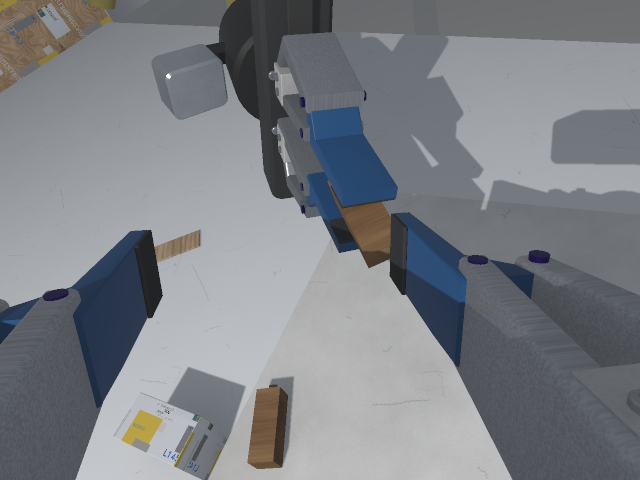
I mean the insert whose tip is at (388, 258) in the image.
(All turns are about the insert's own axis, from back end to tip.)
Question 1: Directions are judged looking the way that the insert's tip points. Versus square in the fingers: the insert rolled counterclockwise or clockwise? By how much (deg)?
Clockwise, 20 degrees

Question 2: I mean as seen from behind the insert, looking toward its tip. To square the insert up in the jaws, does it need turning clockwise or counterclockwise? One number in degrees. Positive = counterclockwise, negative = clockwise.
20

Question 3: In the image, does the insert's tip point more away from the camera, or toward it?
Toward

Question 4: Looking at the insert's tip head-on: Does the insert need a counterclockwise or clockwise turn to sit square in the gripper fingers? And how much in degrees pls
Clockwise, 20 degrees
